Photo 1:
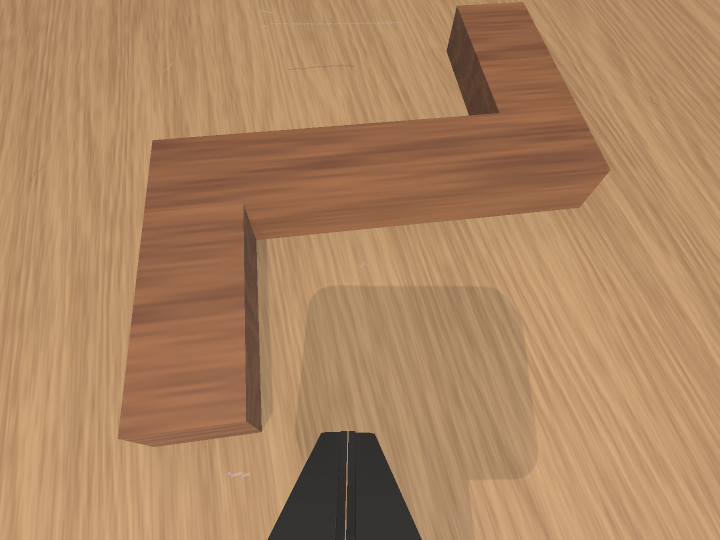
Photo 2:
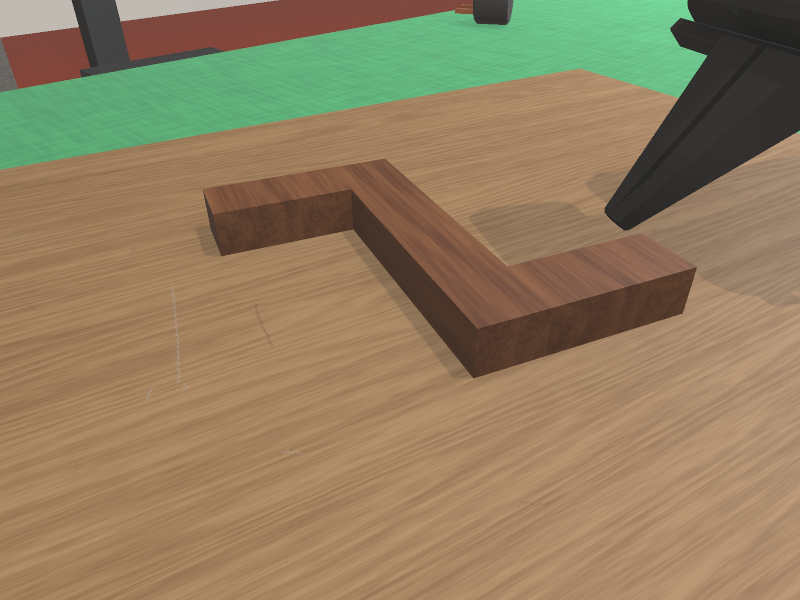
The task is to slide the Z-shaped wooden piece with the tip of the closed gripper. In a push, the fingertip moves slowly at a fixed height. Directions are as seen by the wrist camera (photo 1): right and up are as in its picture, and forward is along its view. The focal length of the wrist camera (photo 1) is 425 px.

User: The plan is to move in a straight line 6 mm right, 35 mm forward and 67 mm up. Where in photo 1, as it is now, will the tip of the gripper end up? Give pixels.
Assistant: (374, 153)

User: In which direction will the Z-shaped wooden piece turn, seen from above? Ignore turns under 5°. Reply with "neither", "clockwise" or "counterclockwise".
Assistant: neither

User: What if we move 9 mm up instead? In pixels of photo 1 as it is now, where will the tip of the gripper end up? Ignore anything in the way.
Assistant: (347, 394)

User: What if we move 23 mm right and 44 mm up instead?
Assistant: (464, 219)

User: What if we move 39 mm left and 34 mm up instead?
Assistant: (151, 271)

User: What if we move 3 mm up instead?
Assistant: (347, 428)

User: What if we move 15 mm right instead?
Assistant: (421, 442)
